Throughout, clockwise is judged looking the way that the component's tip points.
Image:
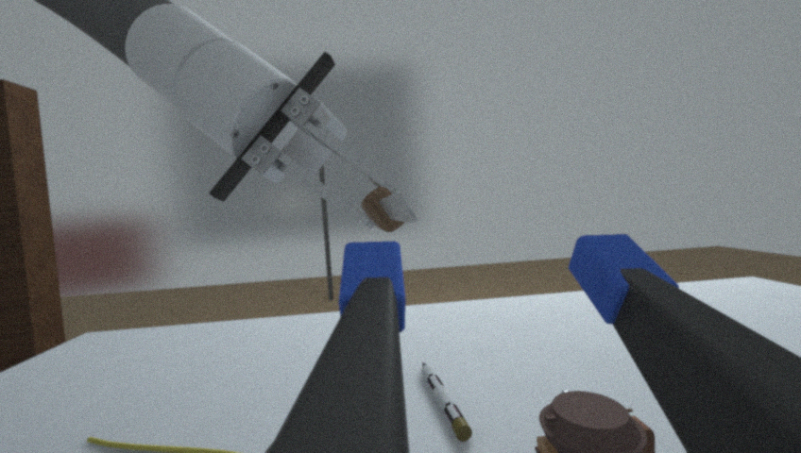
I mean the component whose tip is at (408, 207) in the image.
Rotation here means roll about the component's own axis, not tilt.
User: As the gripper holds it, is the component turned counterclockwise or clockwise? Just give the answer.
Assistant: counterclockwise
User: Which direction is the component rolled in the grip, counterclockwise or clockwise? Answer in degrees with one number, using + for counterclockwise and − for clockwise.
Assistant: 17.4
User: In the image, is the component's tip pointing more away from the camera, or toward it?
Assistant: toward
